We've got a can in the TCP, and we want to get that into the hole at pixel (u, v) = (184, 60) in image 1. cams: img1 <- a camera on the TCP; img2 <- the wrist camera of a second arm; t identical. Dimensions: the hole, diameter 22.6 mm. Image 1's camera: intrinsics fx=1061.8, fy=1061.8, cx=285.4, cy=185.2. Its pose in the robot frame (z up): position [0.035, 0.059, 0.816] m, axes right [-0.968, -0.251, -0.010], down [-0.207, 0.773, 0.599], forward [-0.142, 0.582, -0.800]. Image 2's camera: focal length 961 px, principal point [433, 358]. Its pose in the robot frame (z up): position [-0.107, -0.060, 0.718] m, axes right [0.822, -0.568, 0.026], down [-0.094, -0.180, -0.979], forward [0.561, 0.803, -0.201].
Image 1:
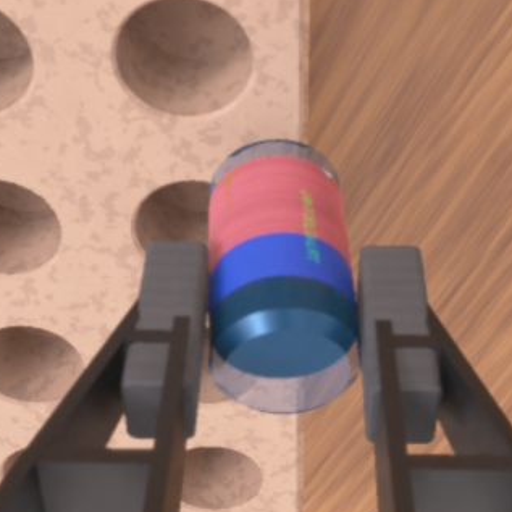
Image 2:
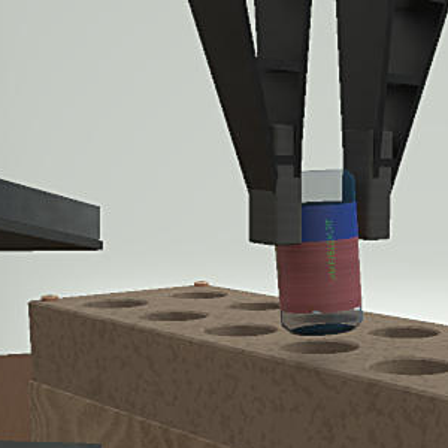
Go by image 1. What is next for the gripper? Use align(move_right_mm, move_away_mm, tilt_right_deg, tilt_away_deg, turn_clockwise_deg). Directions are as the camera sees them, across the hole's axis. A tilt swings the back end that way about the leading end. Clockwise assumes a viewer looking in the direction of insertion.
align(-16.8, -16.5, -4, -2, 0)
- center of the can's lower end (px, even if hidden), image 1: [274, 183]
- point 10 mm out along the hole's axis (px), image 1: [178, 93]
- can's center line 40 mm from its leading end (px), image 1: [286, 366]
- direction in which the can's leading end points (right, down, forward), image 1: [-0.05, -0.63, 0.77]
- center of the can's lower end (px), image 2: [322, 329]
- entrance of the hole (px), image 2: [411, 365]
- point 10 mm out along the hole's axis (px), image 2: [411, 328]
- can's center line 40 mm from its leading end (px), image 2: [311, 176]
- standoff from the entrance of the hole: 8.9 mm
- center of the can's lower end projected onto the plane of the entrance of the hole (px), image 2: [322, 362]
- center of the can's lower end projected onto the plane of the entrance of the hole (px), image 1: [275, 152]

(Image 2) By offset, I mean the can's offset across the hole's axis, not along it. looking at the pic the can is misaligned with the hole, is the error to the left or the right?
to the left

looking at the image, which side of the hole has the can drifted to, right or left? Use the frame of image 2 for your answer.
left

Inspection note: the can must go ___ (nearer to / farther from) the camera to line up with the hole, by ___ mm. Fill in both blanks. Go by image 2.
Nearer to, 2.2 mm

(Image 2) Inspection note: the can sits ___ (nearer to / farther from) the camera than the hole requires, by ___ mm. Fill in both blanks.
Farther from, 2.2 mm
